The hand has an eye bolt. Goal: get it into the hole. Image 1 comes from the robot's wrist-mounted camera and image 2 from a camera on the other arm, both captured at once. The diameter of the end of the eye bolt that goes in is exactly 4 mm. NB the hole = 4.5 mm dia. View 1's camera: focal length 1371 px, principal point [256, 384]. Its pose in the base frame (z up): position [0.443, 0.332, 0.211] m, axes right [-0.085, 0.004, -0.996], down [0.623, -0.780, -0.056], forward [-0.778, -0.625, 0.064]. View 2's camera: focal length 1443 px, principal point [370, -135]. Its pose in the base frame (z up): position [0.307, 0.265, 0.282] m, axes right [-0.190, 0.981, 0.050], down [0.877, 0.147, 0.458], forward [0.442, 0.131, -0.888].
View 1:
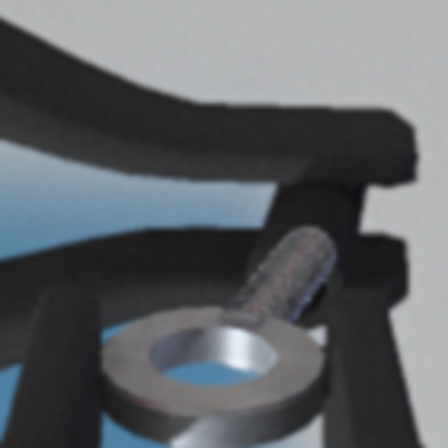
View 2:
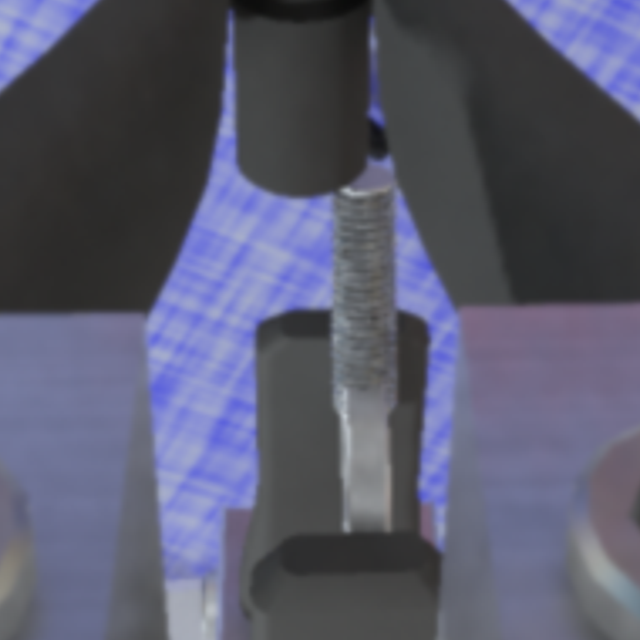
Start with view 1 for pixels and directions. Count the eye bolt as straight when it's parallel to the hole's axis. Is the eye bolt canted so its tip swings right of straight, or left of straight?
Right
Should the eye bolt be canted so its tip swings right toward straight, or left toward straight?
Left
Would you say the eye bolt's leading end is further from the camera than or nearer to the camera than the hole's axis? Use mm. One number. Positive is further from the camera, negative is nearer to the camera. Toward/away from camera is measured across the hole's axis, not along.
-4
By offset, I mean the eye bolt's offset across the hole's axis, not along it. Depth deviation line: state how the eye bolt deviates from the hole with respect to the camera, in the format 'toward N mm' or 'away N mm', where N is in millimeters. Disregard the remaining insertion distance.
toward 4 mm
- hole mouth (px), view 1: [296, 286]
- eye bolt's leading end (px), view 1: [310, 252]
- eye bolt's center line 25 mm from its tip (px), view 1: [178, 416]
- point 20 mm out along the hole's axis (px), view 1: [259, 423]
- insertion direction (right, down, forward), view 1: [0.14, -0.48, 0.87]
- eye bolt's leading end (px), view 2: [363, 176]
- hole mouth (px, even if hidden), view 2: [302, 162]
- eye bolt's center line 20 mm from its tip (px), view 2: [364, 471]
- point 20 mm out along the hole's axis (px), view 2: [303, 421]
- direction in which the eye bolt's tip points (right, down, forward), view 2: [0.00, -0.97, -0.23]
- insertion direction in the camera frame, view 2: [0.02, -0.91, -0.41]
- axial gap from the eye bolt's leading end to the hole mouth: 2 mm
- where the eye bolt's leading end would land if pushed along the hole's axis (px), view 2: [364, 149]
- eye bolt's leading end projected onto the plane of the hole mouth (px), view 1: [312, 241]
